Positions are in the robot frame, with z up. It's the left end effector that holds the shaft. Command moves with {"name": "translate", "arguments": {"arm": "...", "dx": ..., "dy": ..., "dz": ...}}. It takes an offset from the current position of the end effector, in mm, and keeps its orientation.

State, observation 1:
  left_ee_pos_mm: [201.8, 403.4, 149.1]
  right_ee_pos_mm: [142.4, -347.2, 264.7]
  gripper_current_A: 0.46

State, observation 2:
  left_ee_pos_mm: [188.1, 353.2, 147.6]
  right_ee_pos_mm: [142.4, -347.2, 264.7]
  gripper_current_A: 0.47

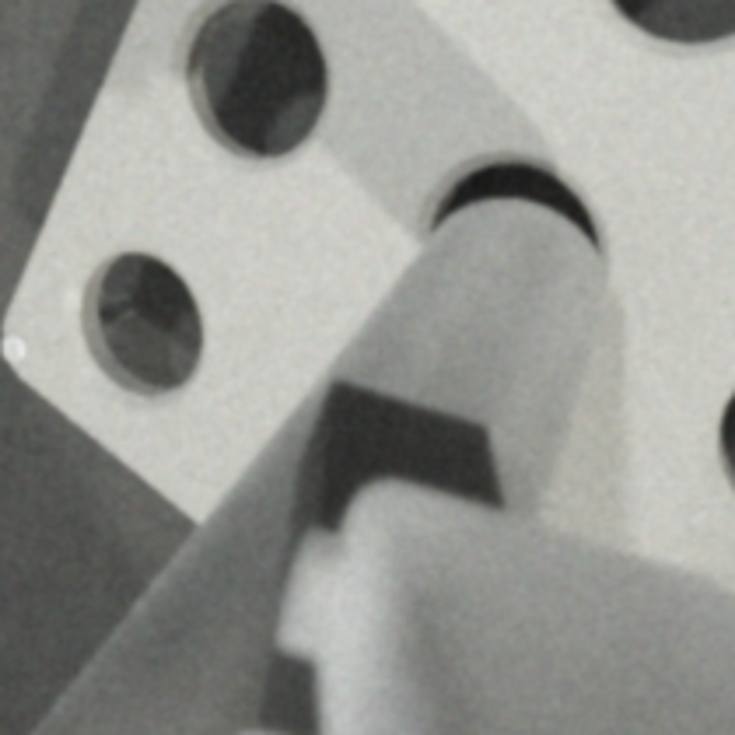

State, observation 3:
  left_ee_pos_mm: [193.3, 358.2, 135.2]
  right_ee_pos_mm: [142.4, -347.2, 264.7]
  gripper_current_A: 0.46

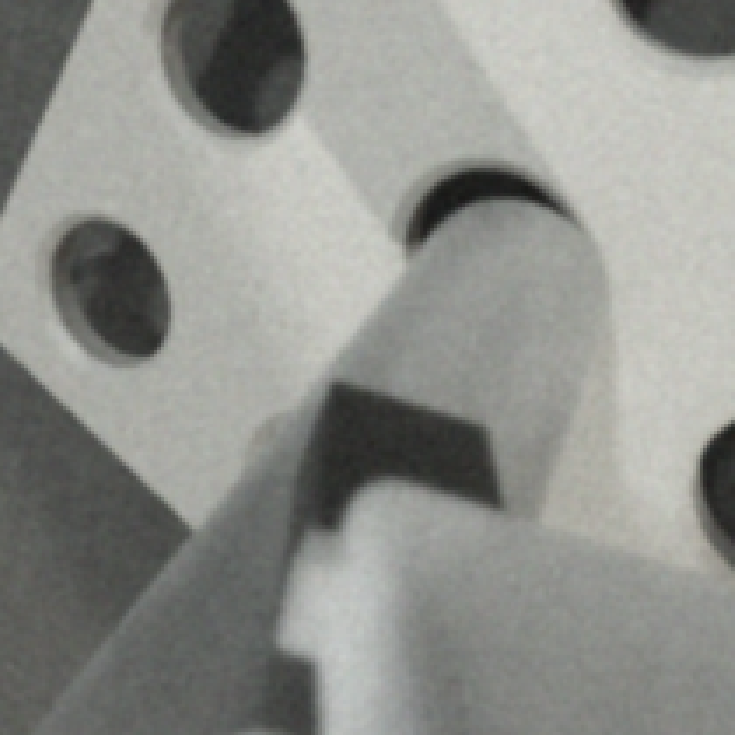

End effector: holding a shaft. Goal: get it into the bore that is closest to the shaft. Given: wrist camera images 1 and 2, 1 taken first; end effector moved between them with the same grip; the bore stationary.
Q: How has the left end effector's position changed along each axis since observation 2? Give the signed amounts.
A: [5.2, 5.0, -12.4]
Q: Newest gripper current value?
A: 0.46 A
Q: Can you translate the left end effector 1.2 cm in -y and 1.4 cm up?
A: {"name": "translate", "arguments": {"arm": "left", "dx": 0.0, "dy": -12.0, "dz": 14.0}}
